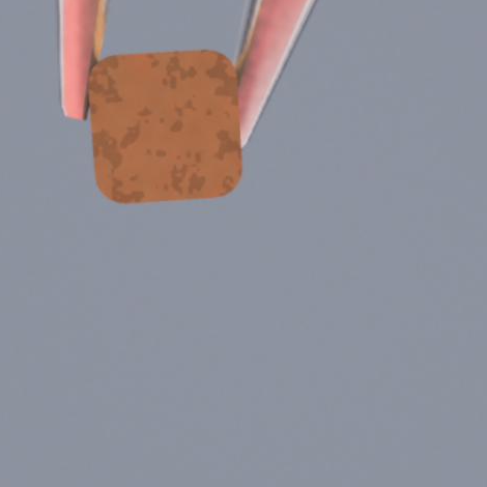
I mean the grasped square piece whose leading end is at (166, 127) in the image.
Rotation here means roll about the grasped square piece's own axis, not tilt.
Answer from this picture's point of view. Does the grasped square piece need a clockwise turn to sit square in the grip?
yes
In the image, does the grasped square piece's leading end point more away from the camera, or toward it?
toward
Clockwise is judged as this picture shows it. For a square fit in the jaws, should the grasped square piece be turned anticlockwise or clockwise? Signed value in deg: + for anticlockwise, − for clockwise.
-15.7
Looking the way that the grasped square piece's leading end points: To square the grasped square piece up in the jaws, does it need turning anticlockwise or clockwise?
anticlockwise
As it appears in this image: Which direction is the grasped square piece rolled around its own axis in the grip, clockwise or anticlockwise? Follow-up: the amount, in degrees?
15.7° anticlockwise
